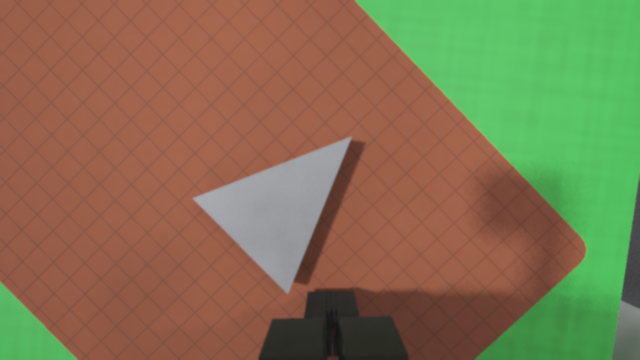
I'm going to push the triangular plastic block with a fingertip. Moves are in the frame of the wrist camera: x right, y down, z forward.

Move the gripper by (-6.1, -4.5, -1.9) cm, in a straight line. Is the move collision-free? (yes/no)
no
